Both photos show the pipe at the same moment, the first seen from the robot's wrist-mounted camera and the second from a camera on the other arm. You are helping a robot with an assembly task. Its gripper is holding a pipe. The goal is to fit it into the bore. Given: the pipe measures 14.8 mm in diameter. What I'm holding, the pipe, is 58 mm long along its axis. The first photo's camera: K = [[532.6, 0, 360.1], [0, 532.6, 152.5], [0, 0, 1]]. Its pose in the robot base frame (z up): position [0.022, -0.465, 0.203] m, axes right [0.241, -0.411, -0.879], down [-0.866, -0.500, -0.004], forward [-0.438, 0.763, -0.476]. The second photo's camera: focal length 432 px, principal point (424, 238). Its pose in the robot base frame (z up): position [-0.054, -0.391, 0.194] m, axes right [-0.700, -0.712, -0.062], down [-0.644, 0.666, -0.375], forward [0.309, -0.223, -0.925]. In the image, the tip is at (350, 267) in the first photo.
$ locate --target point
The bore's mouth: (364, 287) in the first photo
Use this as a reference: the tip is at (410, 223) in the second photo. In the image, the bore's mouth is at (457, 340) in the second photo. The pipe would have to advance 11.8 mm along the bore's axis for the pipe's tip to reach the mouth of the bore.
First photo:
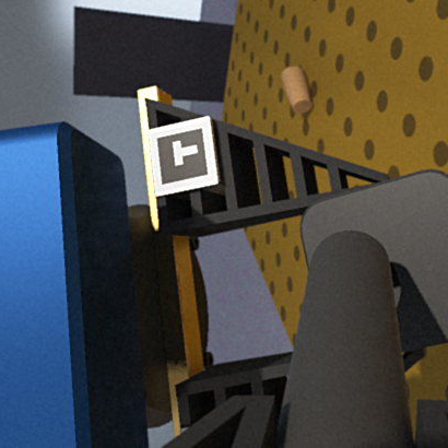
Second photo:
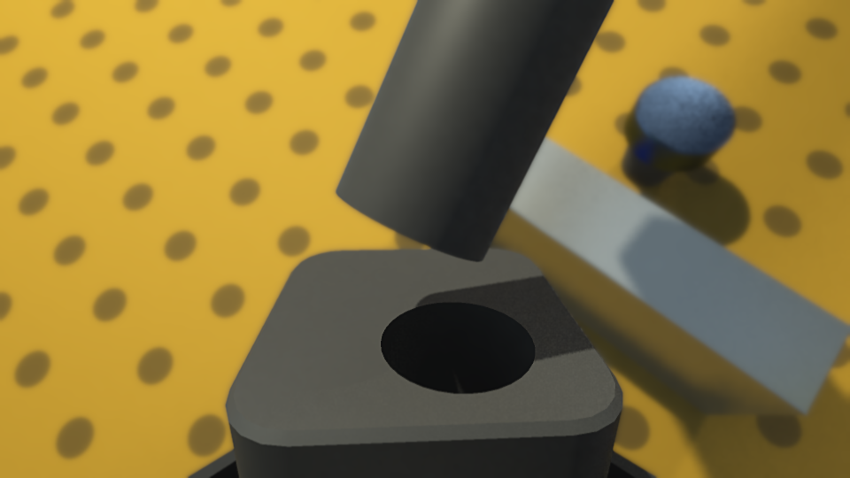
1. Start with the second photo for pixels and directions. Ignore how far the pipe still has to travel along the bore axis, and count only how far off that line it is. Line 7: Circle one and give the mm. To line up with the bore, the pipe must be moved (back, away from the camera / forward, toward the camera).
Forward, toward the camera, 1 mm
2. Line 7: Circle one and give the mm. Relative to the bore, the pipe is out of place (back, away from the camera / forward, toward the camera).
Back, away from the camera, 1 mm
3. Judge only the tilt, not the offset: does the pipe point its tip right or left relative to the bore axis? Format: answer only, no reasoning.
Left
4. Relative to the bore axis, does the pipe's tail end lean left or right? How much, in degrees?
Right, 24 degrees
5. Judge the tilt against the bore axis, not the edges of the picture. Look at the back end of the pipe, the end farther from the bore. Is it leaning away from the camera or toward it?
Away
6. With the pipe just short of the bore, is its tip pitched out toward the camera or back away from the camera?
Out toward the camera
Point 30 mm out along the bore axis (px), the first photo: (313, 307)
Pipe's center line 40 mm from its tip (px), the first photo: (345, 423)
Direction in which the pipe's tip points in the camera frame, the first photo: [-0.01, -0.23, 0.97]
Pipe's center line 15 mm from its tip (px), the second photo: (483, 68)
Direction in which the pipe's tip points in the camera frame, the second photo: [-0.43, 0.89, 0.16]
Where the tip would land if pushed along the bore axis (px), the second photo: (410, 332)
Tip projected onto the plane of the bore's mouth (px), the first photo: (366, 264)
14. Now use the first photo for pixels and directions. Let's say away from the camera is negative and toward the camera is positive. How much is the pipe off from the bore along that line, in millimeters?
+2 mm
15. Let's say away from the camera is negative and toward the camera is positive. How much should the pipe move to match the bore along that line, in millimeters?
-2 mm
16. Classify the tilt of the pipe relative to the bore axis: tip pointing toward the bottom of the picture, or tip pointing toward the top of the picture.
Up
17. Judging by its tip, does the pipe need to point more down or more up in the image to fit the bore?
down
